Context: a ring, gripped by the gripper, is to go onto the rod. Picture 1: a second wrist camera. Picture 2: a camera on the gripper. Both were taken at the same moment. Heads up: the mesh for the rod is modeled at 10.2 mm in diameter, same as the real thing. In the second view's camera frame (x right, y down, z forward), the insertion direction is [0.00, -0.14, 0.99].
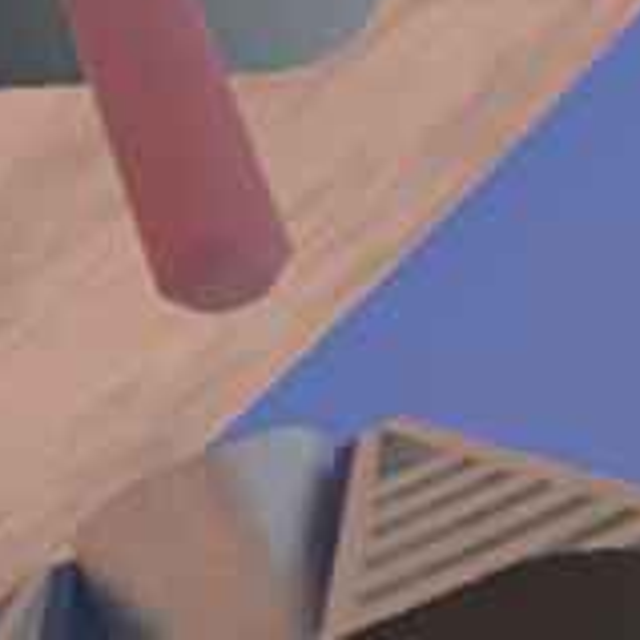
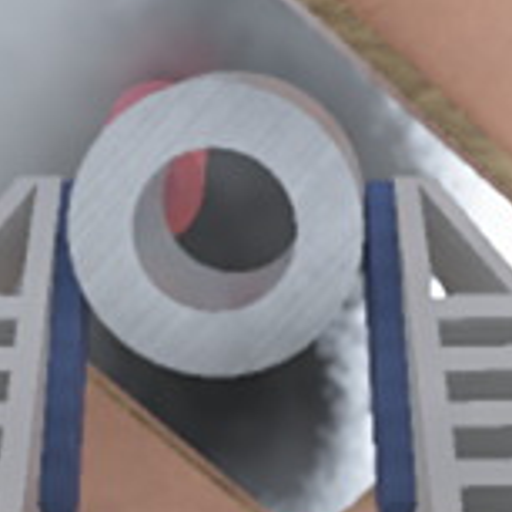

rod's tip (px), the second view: (141, 191)

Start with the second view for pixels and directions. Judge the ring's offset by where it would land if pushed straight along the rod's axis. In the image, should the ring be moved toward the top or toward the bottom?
Bottom

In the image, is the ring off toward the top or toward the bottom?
Top
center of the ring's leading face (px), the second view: (234, 201)
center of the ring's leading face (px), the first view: (199, 491)
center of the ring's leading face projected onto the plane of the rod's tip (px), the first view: (149, 342)

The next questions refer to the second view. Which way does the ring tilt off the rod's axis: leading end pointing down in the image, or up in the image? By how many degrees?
5.2 deg down
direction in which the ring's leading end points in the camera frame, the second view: [0.09, -0.05, 0.99]
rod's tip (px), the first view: (233, 293)
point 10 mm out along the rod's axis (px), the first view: (278, 414)
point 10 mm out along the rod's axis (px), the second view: (134, 218)
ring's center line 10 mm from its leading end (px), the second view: (221, 220)
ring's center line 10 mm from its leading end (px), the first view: (260, 614)
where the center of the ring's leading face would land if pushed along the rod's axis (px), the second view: (233, 168)

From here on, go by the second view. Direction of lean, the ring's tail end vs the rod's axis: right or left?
left

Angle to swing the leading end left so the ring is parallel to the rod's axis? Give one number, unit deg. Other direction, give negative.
5.4
